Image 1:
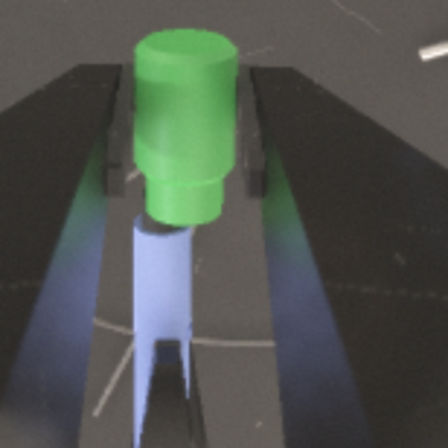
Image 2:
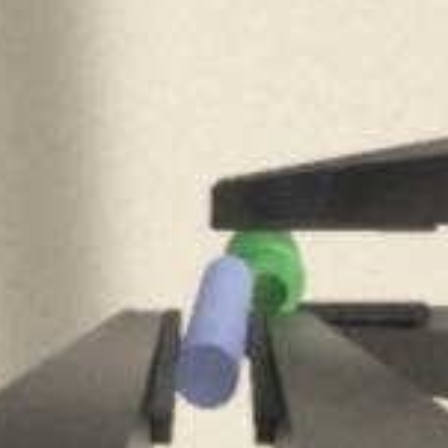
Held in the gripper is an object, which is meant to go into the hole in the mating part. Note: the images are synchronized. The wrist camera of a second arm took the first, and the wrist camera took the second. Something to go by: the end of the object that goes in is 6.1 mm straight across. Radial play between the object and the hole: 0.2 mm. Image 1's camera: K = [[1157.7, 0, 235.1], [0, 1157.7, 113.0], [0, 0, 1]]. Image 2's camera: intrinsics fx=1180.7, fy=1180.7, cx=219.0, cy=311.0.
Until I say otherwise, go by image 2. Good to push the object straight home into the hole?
Not yet. Tilt the object's tail end 3.7° right, pivoting on its tip. Move the object 5.5 mm right and 3.8 mm away from the camera. Then guide it straight in.
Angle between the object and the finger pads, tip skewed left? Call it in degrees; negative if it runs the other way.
-3.7
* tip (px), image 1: (162, 192)
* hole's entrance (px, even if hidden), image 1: (184, 208)
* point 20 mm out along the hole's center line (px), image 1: (183, 335)
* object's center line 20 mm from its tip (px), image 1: (162, 311)
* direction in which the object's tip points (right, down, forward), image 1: [0.03, -0.91, -0.41]
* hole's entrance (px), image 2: (266, 293)
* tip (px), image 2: (229, 273)
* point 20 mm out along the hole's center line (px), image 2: (272, 332)
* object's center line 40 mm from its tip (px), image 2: (210, 358)
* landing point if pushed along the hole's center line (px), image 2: (229, 272)
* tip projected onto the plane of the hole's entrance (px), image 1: (162, 190)
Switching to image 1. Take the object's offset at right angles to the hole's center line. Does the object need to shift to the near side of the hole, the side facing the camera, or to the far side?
near
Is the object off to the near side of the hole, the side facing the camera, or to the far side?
far
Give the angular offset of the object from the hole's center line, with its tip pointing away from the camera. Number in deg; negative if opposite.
-3.7
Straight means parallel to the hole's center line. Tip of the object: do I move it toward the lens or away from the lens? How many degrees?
Away from the lens, 3.7°
